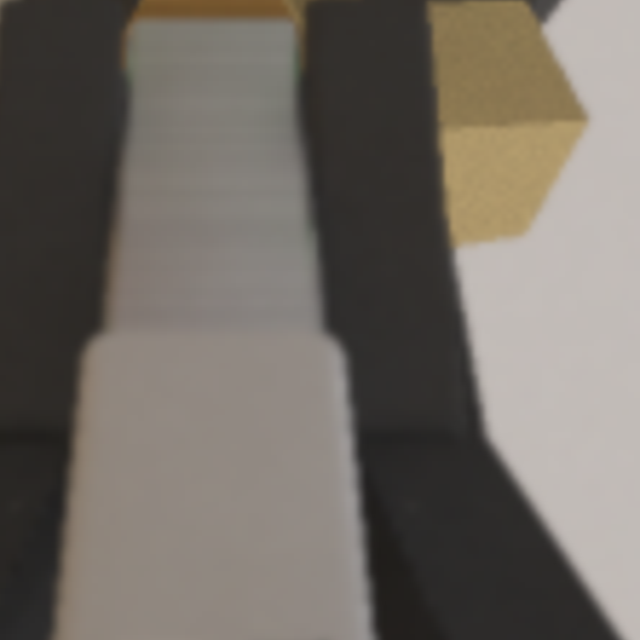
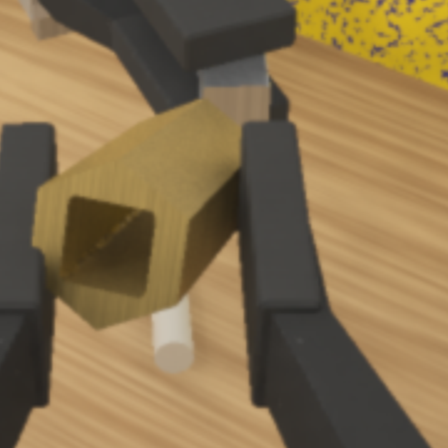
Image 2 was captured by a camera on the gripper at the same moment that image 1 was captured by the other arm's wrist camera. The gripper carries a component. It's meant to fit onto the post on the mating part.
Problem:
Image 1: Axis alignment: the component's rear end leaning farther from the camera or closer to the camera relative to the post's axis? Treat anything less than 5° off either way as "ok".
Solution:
farther
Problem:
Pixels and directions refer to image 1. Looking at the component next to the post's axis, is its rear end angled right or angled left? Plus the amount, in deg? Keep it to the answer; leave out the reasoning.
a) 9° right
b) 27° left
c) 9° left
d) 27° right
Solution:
d
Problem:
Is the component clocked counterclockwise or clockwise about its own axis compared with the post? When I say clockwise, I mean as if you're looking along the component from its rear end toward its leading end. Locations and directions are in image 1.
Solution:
clockwise
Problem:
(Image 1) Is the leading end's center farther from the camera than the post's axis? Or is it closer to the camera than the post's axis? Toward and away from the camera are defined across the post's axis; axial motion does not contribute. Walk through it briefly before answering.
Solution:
Image 1: leading end at (212, 131), post at (213, 100)
Image 2: leading end at (195, 166), post at (235, 112)
Let g be the gap along the axis, d the offset away from image 1's camera, and s the offset to the right in image 1
s ≈ 0.0 mm
In image 1 it looks -1.9 mm out along the axis: 0.33 g - 0.95 d = -1.9
In image 2 it looks 6.8 mm out along the axis: 0.63 g - 0.08 d - 0.77 s = 6.8
Solving: g = 11.6 mm, d = 6.0 mm
=> farther
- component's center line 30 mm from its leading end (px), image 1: (408, 120)
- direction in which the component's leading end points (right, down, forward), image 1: [-0.46, 0.00, -0.89]
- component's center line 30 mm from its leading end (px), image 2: (133, 223)
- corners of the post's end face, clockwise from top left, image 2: (203, 86), (270, 86), (267, 138), (201, 138)
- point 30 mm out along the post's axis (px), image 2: (248, 262)
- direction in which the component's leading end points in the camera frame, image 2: [0.29, -0.21, 0.93]
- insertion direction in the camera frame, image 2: [0.01, -0.65, 0.76]
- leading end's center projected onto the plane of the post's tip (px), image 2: (193, 113)
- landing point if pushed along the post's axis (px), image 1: (212, 200)
